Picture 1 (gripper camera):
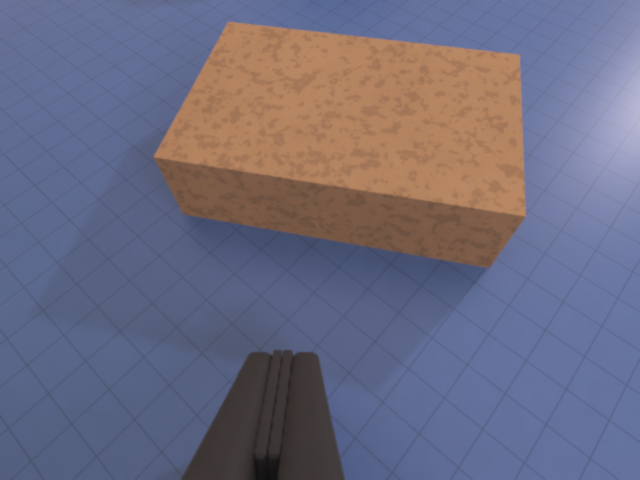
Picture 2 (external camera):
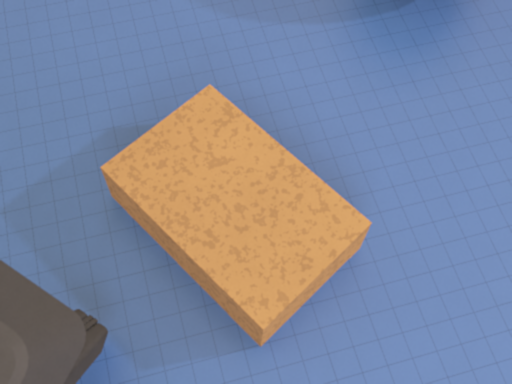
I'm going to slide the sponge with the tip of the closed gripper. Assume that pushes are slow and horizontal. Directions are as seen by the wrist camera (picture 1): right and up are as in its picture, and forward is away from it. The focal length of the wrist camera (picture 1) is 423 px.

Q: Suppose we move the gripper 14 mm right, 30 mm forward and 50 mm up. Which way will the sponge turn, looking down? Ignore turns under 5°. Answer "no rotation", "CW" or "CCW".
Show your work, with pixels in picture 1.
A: The push goes from (284, 374) to (339, 172).
In picture 1, it goes mostly up.
The center of mass is at (349, 135).
The push's line passes through the center of mass.
Pushing up, through the center of mass, slides it with almost no turn.
Answer: no rotation

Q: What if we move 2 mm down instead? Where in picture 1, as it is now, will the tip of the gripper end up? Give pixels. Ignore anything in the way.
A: (283, 382)
